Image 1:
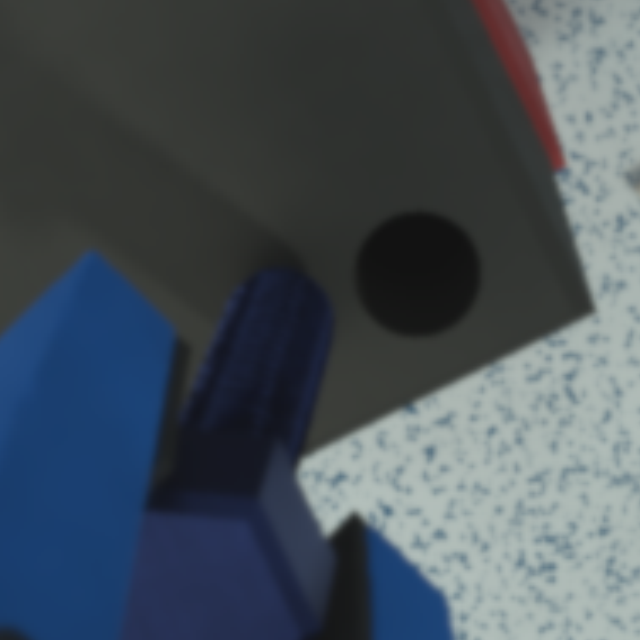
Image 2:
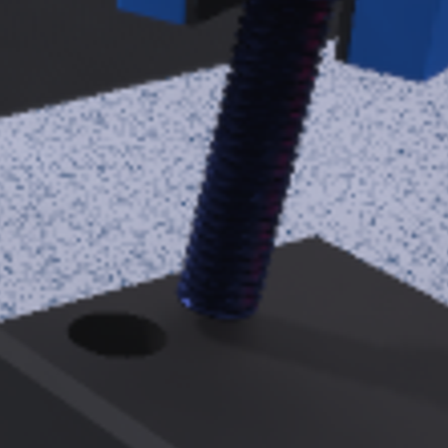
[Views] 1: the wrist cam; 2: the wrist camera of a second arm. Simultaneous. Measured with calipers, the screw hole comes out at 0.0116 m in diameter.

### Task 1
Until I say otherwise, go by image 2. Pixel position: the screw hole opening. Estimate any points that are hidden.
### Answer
x=117, y=334

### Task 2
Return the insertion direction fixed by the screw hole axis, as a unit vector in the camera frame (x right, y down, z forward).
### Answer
[-0.04, 0.84, 0.54]

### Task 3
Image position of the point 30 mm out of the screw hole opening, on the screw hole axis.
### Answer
x=146, y=83

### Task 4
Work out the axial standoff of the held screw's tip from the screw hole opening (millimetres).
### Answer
2.4 mm

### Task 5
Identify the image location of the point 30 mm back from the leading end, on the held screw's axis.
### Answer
x=276, y=54

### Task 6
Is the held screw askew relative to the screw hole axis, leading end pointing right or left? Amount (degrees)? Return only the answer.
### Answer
left, 5.1°

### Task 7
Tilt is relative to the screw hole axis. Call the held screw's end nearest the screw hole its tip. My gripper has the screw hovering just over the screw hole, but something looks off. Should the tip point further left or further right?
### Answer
Further right.

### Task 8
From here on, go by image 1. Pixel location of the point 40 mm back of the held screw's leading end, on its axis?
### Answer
x=201, y=552

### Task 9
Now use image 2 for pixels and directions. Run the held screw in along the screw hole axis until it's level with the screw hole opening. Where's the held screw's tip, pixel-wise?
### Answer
x=213, y=320

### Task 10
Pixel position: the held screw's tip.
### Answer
x=216, y=302

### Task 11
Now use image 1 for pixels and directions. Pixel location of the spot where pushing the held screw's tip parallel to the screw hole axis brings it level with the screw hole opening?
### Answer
x=282, y=308

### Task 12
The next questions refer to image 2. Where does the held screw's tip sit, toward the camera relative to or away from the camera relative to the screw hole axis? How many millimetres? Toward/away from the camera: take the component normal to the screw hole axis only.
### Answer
away, 6.5 mm

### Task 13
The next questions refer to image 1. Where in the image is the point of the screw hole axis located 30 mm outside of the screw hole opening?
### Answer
x=428, y=431

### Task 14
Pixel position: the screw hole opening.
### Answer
x=417, y=274

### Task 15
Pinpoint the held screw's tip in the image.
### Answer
x=281, y=319

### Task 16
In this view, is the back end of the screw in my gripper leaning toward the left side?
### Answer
Yes

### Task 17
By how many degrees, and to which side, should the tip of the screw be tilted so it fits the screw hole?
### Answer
4.9° to the left

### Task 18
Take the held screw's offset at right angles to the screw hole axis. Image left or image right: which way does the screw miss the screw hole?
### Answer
Image left

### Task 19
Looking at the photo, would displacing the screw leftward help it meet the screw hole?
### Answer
No
